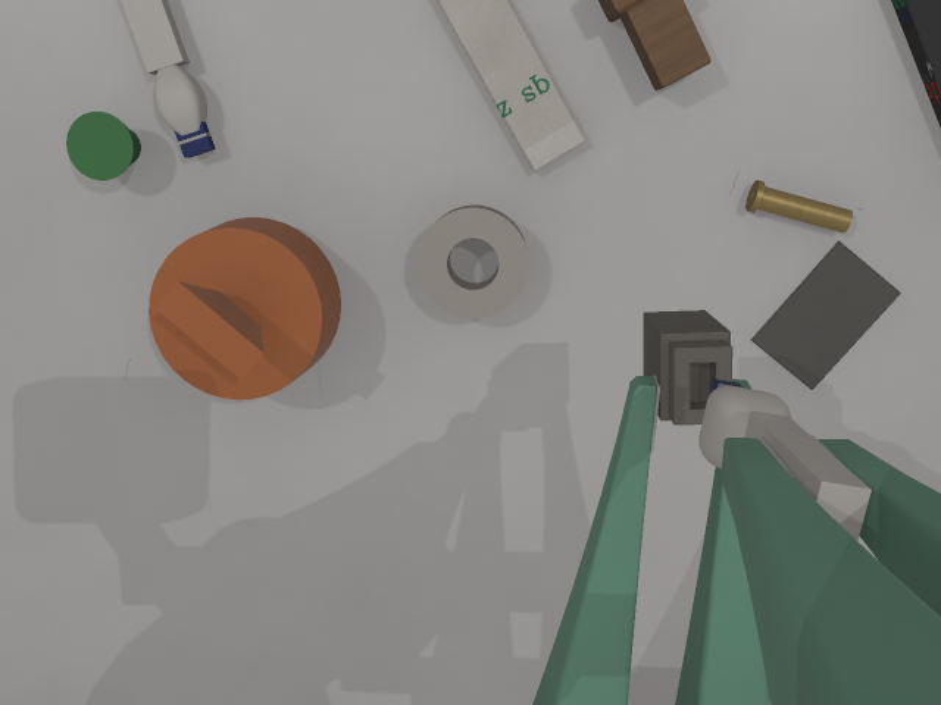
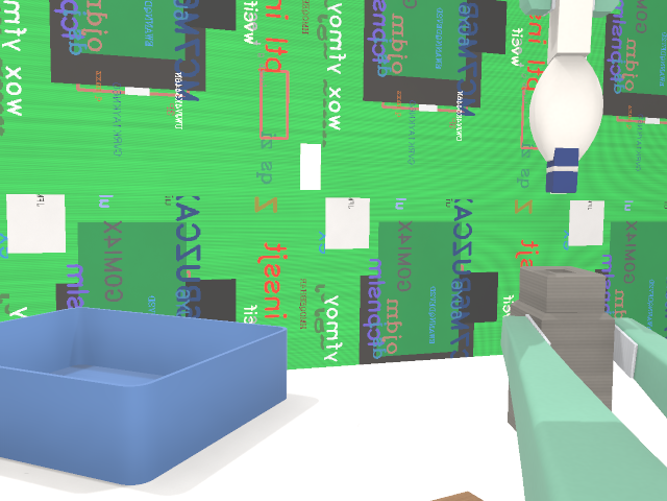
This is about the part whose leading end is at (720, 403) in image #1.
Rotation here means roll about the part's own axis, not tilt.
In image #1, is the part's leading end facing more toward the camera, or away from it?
away
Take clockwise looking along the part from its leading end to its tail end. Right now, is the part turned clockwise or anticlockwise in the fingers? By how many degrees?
anticlockwise, 9°
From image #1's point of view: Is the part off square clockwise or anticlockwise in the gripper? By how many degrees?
clockwise, 9°
